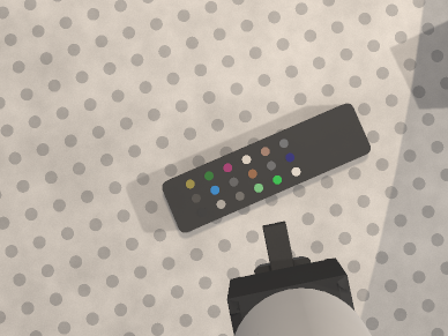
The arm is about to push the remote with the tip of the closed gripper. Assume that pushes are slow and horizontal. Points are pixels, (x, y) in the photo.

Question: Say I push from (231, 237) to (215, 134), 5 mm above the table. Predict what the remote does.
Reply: It slides, and turns clockwise by about 45° (seen from above).
